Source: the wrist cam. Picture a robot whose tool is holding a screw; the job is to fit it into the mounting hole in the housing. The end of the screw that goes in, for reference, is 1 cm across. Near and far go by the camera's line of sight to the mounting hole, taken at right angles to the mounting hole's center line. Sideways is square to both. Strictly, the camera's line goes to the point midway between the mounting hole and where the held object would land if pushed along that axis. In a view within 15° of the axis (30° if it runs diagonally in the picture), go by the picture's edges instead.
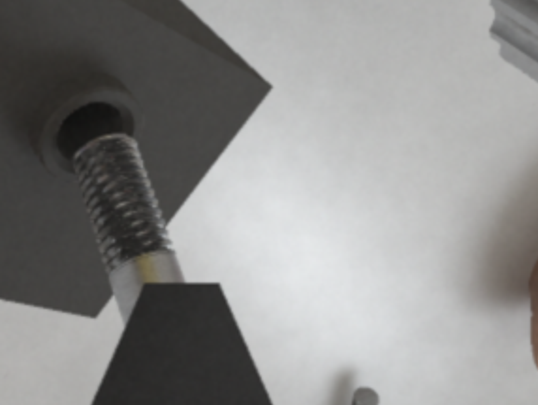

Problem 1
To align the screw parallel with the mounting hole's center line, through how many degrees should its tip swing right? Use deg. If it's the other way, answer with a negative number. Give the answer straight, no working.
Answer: -16
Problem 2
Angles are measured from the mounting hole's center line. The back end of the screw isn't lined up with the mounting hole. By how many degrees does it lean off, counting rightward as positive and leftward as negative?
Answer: -16°
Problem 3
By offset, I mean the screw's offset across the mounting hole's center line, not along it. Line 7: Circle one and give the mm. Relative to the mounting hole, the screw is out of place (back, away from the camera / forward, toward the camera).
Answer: Back, away from the camera, 1.4 mm
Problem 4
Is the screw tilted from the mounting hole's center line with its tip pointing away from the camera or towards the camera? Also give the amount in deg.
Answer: 18 deg towards
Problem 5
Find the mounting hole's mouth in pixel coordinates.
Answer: [93, 137]
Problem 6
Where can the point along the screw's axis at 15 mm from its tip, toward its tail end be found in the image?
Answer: [134, 243]
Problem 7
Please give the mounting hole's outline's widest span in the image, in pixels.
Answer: 73
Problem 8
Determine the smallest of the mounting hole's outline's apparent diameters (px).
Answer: 52
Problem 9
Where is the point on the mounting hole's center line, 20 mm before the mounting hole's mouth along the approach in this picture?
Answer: [157, 223]
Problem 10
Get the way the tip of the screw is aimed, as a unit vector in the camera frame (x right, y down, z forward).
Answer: [-0.33, -0.84, 0.43]
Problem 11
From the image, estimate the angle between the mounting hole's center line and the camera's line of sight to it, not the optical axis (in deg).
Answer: 44
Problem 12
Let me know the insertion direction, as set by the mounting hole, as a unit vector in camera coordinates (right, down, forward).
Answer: [-0.48, -0.55, 0.68]
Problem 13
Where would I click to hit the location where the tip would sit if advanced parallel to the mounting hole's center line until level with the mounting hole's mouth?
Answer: [97, 142]
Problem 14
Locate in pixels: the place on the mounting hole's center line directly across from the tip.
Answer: [99, 145]
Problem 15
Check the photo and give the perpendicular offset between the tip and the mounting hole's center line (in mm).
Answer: 1.4
